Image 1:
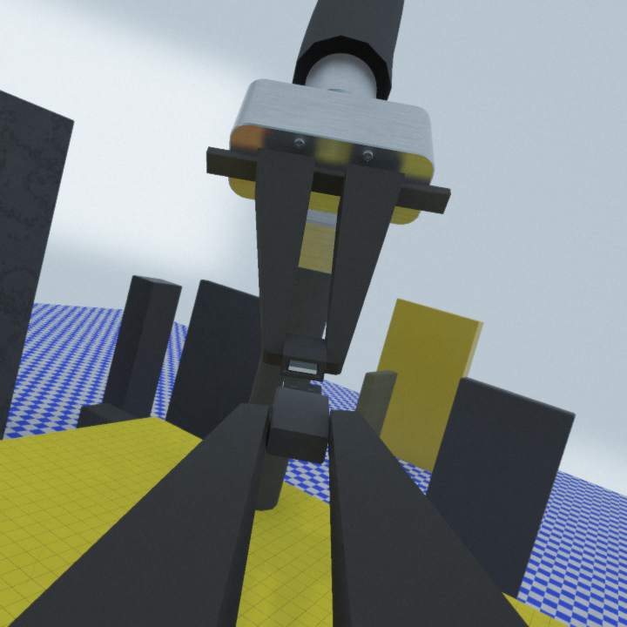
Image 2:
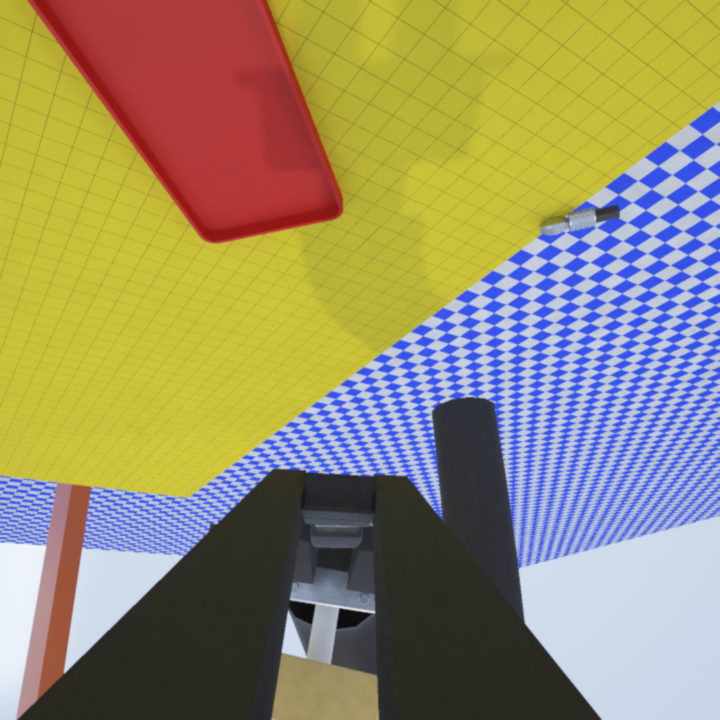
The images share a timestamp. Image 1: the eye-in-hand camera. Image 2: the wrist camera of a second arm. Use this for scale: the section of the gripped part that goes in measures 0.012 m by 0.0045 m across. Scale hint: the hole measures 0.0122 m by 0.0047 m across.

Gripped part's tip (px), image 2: (337, 518)
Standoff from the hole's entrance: 19 mm

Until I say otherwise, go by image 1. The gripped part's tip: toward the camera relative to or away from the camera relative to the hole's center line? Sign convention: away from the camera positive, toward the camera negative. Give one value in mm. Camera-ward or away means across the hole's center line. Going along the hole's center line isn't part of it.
0
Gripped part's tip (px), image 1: (301, 388)
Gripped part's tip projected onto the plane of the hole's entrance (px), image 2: (338, 509)
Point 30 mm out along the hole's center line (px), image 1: (300, 403)
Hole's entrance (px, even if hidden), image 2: (338, 509)

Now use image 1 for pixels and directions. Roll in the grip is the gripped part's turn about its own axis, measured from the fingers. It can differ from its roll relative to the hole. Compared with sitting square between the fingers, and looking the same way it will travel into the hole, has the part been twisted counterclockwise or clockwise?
clockwise
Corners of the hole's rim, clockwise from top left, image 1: (286, 359), (321, 364), (319, 377), (284, 372)
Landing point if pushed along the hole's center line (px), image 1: (303, 368)
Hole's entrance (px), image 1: (303, 368)
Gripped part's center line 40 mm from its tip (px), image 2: (335, 536)
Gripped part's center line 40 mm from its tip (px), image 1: (297, 444)

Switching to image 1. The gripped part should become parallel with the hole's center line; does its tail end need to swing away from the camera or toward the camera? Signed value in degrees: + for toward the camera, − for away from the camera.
-2
